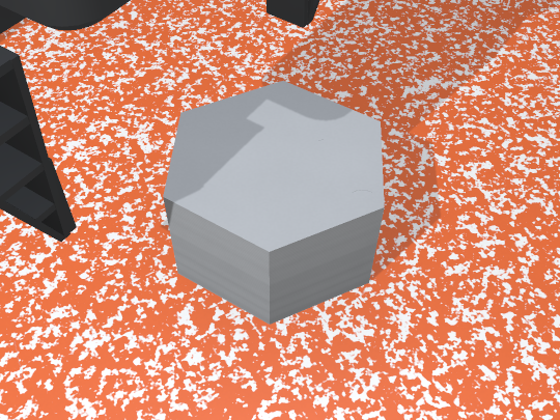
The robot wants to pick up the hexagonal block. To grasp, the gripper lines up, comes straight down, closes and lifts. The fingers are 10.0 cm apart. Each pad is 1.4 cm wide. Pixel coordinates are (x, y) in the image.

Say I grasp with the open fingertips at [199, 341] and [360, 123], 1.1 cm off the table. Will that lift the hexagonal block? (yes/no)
yes
